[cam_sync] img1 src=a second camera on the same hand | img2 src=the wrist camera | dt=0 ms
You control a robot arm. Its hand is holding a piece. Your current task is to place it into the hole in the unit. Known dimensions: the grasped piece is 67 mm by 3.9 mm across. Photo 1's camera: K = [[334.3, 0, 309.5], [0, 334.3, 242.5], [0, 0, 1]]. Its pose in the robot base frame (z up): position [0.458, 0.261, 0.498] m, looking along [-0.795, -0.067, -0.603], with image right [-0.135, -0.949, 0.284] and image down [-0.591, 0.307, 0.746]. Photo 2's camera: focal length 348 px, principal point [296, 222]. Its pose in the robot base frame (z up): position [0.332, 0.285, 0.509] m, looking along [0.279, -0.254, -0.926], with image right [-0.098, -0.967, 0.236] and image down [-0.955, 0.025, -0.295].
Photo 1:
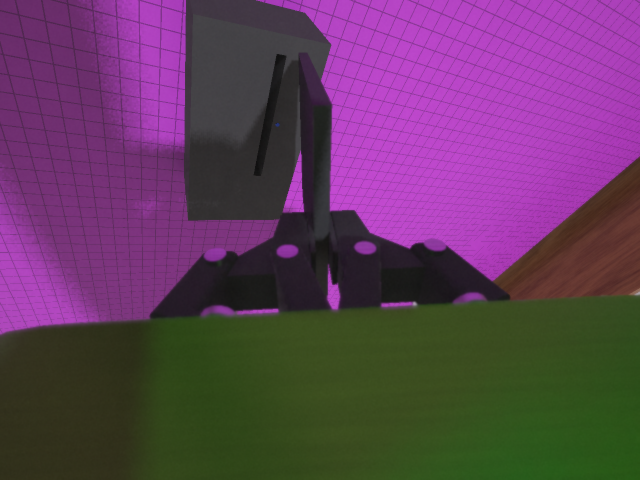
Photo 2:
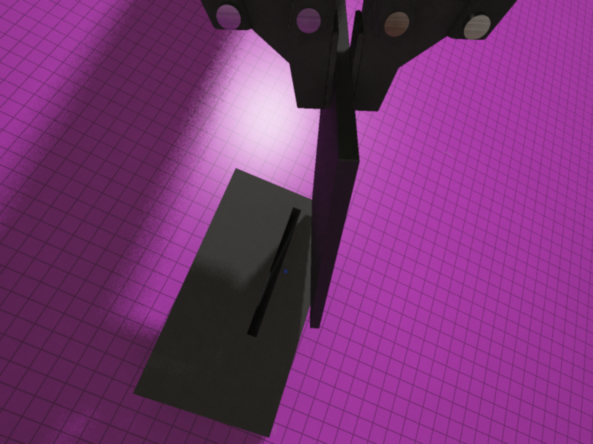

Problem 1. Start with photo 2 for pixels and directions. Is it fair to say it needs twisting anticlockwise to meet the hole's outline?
No
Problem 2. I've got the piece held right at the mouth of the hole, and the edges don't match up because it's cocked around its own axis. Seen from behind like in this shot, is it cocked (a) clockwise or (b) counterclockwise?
b
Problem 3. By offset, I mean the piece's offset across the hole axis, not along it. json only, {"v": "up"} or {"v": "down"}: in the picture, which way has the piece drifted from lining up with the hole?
{"v": "up"}
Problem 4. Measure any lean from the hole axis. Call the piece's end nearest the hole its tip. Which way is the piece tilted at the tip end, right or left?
Right
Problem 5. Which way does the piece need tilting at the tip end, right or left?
Left
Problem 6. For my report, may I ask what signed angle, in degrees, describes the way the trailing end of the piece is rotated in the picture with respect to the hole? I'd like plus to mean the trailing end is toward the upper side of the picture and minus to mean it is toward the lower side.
+16.6°
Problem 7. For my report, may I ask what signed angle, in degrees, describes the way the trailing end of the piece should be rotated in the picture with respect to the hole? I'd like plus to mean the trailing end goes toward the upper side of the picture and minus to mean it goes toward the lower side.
-16.6°
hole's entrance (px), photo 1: [267, 123]
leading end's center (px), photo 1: [304, 130]
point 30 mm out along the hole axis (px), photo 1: [281, 157]
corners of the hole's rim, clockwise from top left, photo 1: [276, 53], [286, 55], [261, 176], [253, 175]
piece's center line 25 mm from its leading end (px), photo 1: [307, 148]
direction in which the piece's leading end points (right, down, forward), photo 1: [-0.06, -0.57, 0.82]
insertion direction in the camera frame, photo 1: [-0.28, -0.75, 0.60]
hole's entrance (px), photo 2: [276, 267]
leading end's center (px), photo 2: [315, 256]
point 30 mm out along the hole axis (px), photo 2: [289, 255]
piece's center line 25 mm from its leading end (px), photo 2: [319, 226]
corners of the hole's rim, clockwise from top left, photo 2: [293, 206], [301, 210], [256, 337], [246, 334]
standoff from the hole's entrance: 17.4 mm
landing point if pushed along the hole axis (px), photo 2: [305, 263]
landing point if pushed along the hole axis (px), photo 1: [295, 112]
